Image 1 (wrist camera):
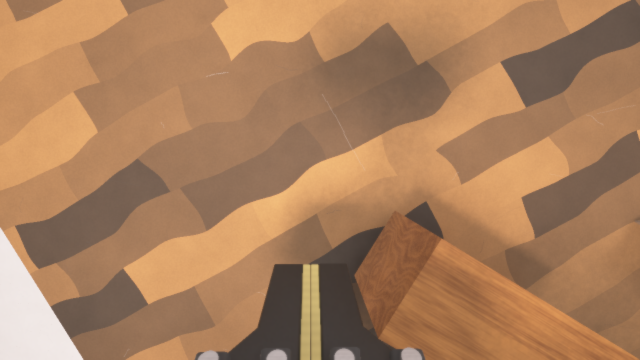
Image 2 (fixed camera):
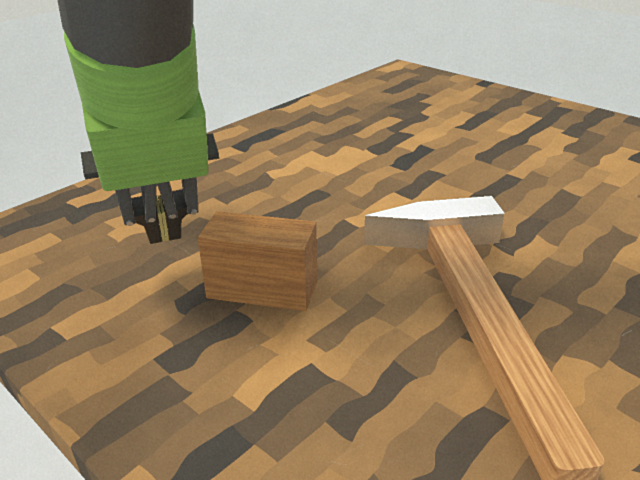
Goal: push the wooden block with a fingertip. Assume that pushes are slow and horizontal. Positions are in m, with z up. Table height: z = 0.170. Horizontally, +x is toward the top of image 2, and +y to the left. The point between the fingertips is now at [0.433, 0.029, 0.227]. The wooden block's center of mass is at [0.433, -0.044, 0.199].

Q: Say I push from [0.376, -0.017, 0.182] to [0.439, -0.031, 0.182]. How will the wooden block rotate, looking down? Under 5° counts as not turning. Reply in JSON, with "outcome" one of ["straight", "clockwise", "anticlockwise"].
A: {"outcome": "clockwise"}
